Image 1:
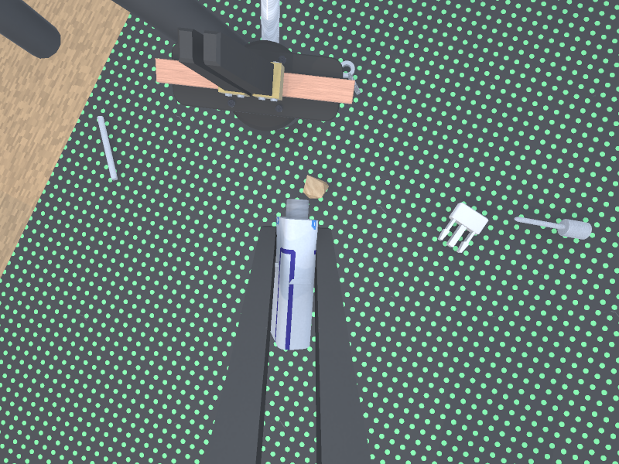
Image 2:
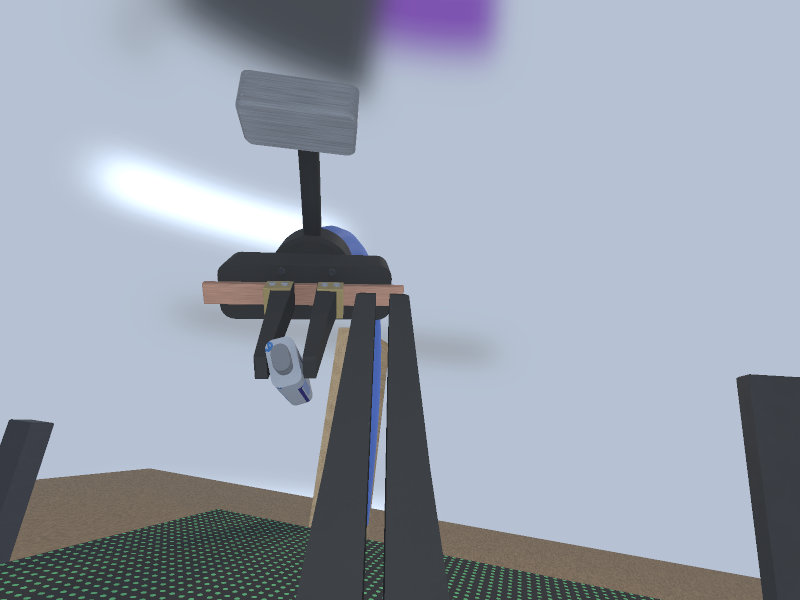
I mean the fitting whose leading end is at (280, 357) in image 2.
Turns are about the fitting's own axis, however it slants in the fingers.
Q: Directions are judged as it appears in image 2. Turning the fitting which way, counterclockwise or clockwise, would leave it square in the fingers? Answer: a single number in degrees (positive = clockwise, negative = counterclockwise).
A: +15

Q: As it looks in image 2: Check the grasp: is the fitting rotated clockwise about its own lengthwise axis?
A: No

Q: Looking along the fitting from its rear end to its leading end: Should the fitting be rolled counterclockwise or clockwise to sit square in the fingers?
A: Counterclockwise
